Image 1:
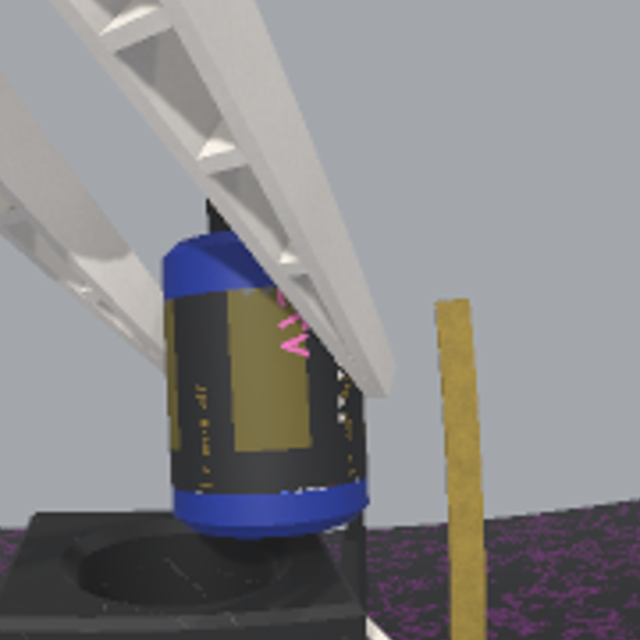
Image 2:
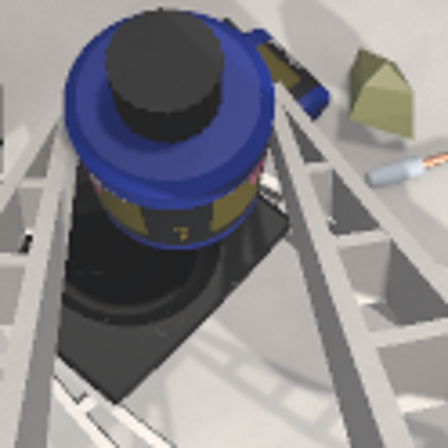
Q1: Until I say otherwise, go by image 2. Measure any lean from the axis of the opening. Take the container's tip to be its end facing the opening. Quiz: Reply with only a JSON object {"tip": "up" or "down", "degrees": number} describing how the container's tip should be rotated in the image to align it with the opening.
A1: {"tip": "up", "degrees": 6}
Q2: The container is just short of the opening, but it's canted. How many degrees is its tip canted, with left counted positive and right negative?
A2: -8°
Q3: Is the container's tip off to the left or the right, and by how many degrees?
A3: The right, 8°
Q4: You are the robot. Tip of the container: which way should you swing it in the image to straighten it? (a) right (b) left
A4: b
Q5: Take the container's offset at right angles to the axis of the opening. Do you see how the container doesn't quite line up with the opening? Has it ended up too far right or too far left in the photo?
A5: It's ended up too far right.
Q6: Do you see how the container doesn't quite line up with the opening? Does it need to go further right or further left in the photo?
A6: It needs to go further left.
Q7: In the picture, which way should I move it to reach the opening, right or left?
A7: left
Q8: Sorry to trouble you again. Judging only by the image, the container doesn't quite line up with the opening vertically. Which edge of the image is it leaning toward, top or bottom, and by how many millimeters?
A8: Top, 11.3 mm
